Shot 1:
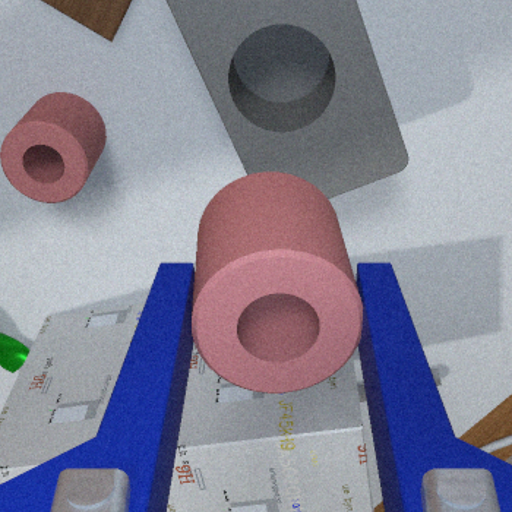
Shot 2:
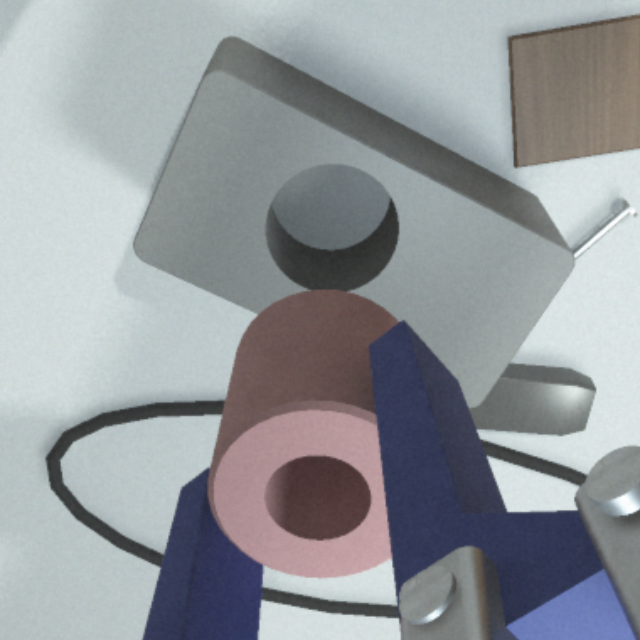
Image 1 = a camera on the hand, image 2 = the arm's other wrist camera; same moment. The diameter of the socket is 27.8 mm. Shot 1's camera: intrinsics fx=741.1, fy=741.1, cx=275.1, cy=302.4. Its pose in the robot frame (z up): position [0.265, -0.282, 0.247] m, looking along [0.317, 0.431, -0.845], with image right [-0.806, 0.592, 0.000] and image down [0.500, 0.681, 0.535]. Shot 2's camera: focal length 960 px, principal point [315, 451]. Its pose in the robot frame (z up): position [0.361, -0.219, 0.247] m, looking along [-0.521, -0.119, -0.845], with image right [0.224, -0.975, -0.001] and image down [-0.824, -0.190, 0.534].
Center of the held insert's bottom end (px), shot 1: [269, 238]
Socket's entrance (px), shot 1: [281, 80]
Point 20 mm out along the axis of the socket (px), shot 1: [282, 104]
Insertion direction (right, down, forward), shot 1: [0.00, -0.54, 0.84]
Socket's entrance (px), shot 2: [332, 231]
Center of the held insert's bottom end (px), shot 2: [325, 373]
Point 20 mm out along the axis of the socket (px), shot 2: [333, 266]
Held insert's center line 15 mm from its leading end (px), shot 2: [322, 434]
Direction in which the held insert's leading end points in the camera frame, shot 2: [0.04, -0.56, 0.82]
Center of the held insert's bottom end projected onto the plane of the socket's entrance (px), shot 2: [322, 199]
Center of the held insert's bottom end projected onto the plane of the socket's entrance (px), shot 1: [271, 104]

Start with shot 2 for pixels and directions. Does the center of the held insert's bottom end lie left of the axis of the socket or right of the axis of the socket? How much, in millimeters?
2 mm left

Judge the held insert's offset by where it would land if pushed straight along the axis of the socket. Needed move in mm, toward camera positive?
-7 mm

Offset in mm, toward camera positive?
7 mm

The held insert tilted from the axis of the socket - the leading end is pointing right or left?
Right

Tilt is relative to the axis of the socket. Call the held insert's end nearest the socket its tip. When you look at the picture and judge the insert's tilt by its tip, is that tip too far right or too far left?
The tip is too far right.
